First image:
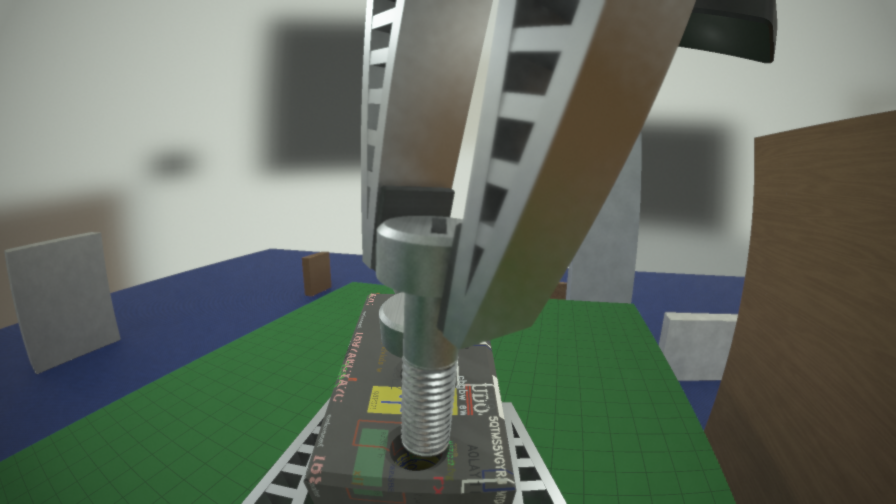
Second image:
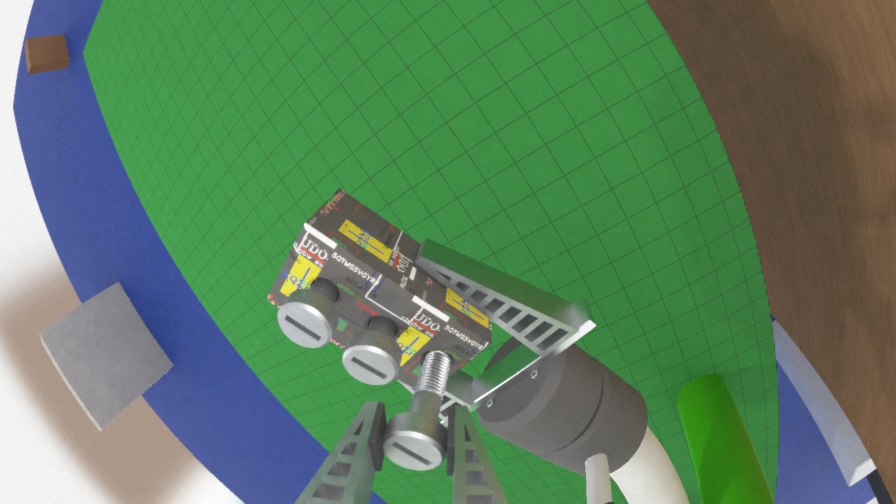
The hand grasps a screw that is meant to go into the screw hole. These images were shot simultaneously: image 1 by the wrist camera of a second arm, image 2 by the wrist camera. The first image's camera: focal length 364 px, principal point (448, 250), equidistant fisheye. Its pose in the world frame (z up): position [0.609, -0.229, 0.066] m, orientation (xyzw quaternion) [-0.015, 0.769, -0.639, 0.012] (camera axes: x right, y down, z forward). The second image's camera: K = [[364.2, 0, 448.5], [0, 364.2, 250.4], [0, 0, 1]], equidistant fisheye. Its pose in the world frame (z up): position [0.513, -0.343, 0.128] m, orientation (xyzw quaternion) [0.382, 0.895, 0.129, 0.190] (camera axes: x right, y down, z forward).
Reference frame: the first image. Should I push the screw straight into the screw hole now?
Not yet. Swing the screw's tail end 4 deg to the left and 7 deg toward the viewer, pivoting on its tip. Move the screw 2.4 mm to the left and 0.9 mm toward the viewer. Then slide it straight in.
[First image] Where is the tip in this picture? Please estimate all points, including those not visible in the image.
(425, 441)
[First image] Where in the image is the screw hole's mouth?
(416, 446)
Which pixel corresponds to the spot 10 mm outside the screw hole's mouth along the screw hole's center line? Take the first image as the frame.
(414, 420)
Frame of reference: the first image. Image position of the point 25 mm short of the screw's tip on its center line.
(430, 357)
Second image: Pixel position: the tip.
(438, 360)
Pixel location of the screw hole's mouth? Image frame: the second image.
(437, 362)
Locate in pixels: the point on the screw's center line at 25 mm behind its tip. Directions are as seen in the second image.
(427, 398)
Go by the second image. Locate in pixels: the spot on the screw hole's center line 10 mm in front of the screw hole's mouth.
(435, 378)
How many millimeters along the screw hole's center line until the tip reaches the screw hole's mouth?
0.9 mm
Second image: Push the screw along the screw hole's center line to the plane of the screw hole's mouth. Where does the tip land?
(438, 358)
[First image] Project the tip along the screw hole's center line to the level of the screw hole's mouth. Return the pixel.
(425, 443)
